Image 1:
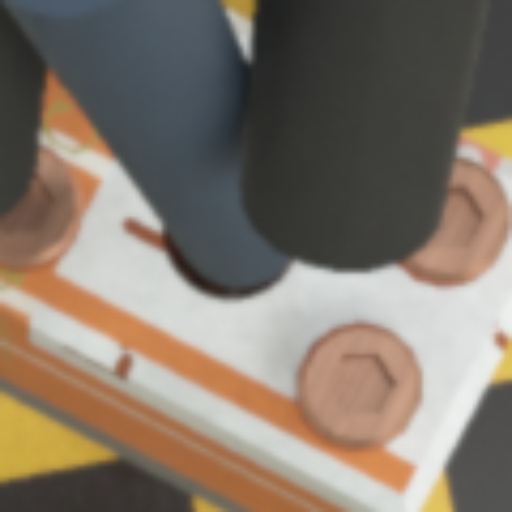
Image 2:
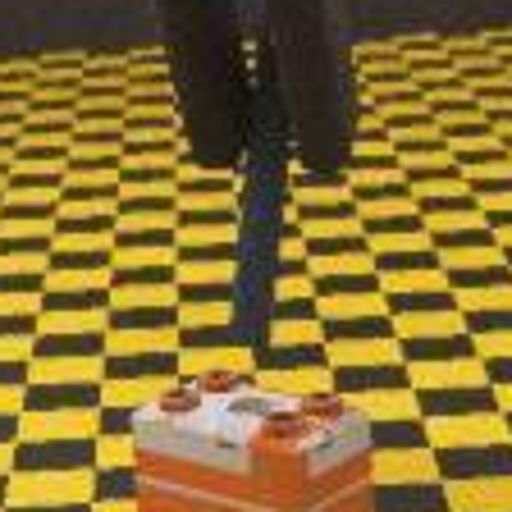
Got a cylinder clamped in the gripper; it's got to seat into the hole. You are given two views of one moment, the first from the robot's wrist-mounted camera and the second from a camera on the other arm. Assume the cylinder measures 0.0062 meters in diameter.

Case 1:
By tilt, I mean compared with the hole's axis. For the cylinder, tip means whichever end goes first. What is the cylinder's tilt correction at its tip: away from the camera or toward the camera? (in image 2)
The tip needs 2° away from the camera.
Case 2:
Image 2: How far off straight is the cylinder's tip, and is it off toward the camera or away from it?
2°, toward the camera
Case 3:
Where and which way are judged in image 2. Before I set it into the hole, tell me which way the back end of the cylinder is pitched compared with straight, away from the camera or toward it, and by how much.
Away from the camera by 2°
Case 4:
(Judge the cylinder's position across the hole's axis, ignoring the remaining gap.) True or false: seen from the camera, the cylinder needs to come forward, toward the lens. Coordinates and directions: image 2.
True
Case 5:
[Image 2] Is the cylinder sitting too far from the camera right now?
Yes
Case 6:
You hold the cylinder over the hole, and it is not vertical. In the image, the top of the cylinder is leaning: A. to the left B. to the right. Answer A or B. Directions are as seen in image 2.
B
